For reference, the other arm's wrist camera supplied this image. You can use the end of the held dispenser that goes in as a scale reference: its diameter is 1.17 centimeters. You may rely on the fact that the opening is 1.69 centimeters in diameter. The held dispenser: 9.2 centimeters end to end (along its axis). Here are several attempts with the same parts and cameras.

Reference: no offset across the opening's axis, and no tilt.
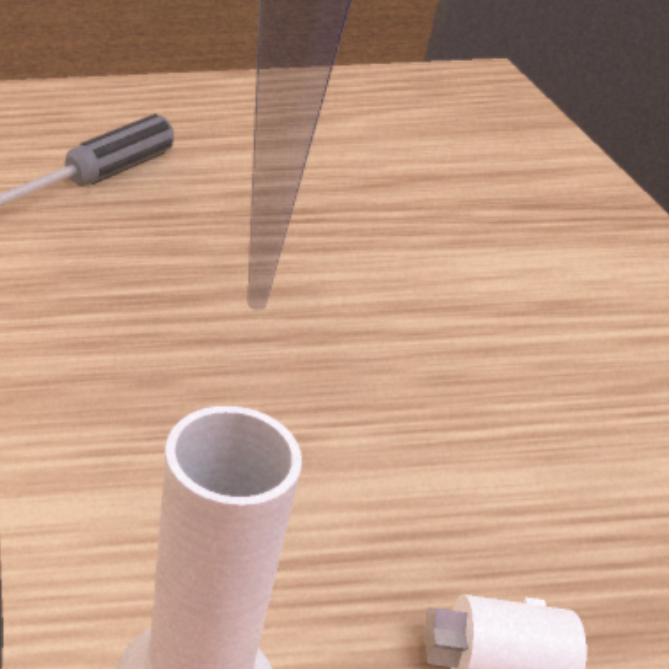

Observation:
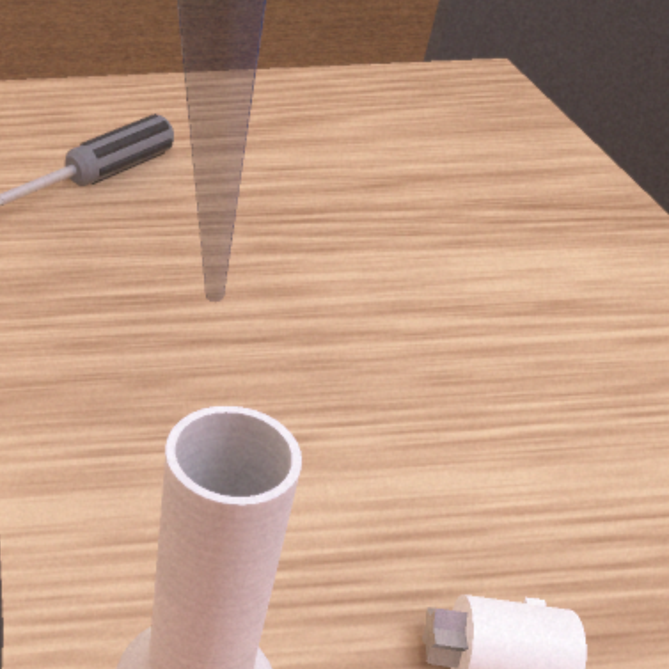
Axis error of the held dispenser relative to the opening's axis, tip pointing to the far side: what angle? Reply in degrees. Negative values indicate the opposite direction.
2
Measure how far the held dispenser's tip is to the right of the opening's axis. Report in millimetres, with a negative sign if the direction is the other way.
-5.3

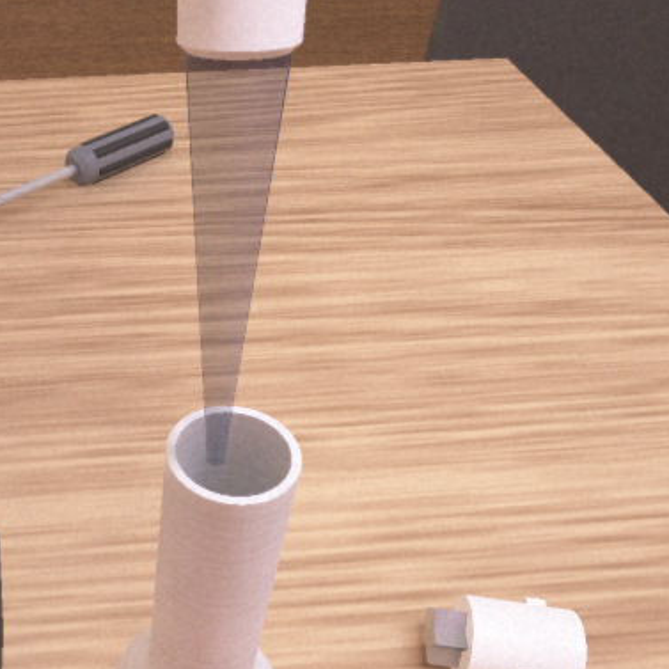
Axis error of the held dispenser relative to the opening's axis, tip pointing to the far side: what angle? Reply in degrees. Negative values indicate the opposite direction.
-12
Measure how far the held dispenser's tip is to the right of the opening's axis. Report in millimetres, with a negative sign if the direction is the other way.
-2.3

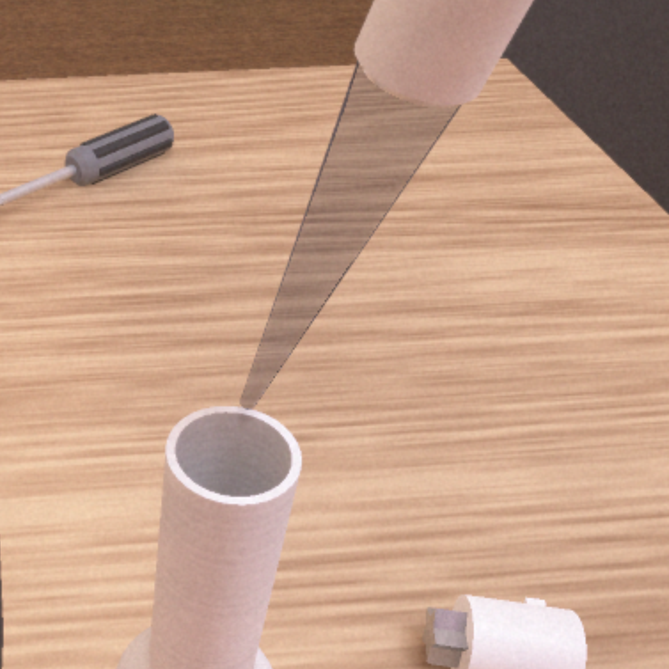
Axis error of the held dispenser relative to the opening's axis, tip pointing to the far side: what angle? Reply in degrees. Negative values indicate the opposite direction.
5
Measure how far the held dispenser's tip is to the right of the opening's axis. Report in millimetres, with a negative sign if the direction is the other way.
0.9

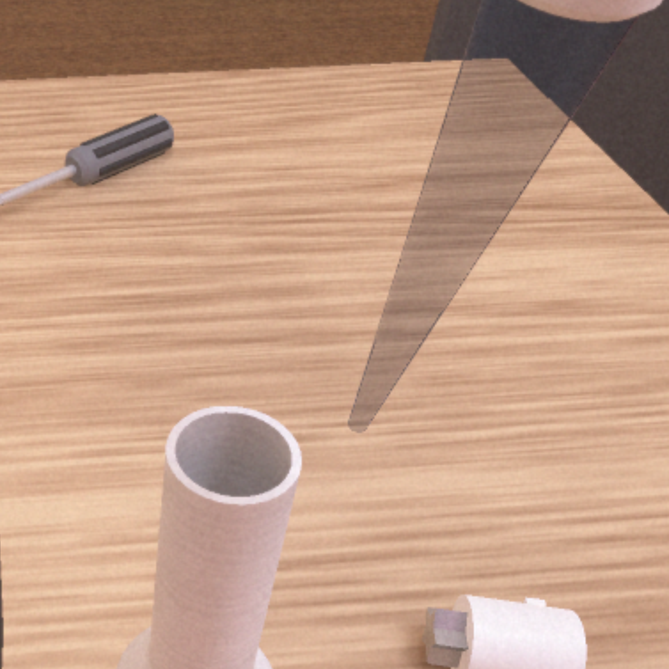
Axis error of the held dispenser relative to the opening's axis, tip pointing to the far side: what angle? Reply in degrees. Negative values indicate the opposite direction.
4
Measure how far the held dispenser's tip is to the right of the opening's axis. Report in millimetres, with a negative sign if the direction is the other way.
15.0

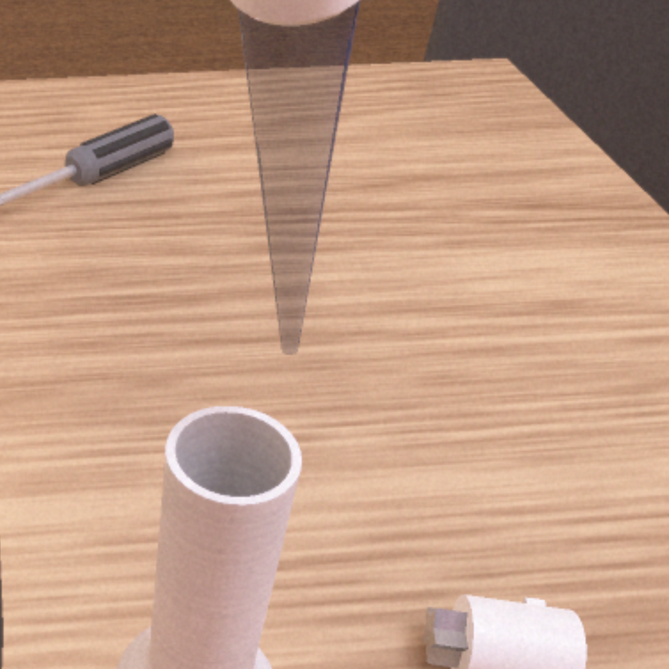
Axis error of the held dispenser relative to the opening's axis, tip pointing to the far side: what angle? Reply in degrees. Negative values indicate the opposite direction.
12
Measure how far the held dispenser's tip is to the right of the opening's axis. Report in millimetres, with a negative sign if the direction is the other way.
5.3

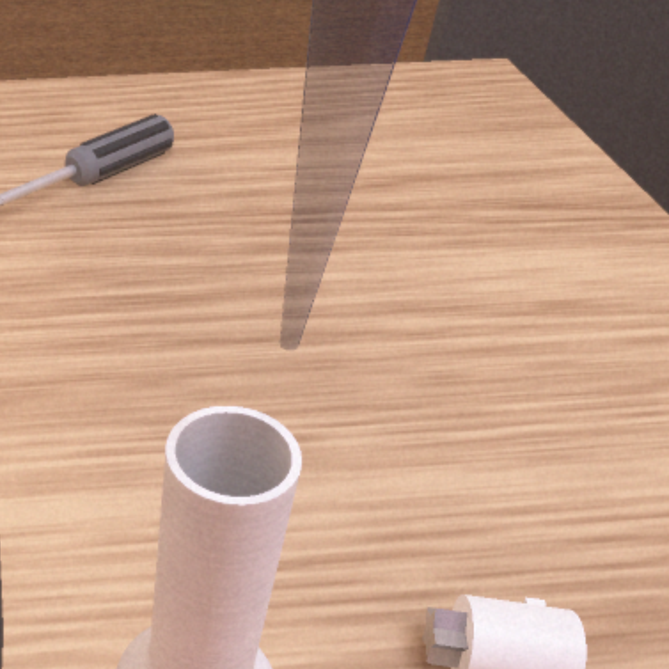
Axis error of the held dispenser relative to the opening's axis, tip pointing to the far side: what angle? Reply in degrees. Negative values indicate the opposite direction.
-2
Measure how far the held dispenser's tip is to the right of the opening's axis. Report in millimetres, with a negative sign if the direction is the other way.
4.8

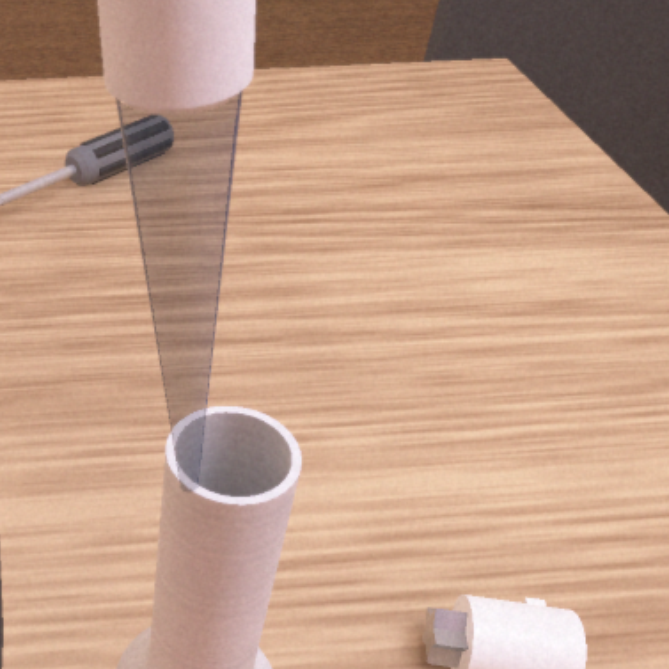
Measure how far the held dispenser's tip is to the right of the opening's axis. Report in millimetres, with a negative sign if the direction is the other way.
-5.4
